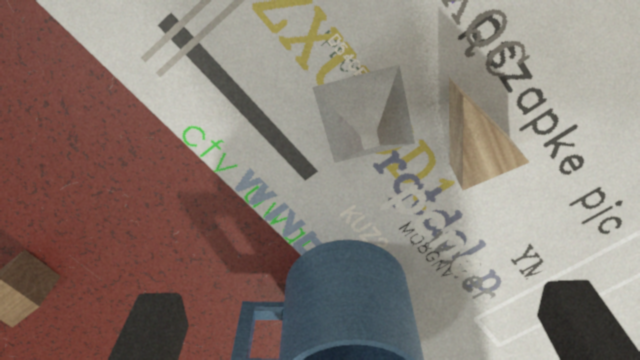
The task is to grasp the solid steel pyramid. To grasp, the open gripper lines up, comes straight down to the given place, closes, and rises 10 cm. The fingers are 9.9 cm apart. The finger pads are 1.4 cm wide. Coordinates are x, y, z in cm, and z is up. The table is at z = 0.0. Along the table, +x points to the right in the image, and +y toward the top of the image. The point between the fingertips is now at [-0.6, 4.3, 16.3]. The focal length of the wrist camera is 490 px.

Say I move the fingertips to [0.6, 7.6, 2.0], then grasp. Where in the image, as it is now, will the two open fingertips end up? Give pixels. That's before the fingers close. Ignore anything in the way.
[269, 58] and [467, 49]

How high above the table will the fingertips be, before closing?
2.0 cm

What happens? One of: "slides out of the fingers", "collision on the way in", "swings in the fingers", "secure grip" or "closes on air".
closes on air
